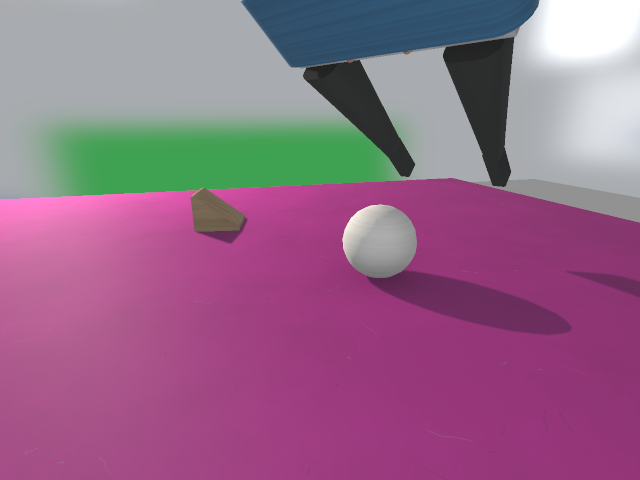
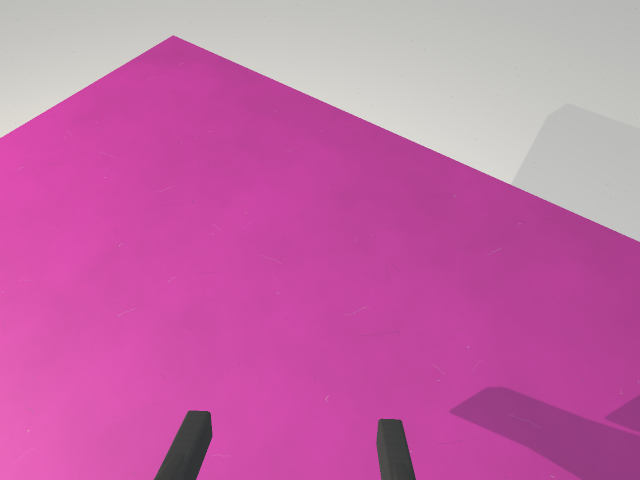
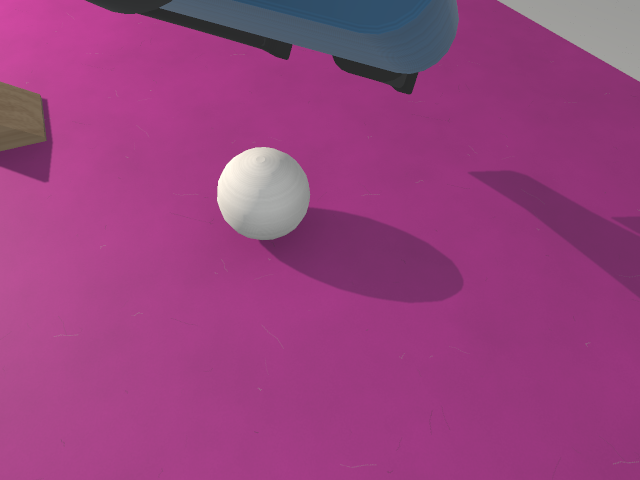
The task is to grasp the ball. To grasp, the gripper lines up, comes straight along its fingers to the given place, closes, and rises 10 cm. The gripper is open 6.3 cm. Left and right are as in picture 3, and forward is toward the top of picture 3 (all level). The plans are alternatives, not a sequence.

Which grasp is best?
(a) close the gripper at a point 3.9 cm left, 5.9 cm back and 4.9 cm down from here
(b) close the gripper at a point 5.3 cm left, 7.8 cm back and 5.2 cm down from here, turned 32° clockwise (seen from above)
(a)

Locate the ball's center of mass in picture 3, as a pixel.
[263, 194]
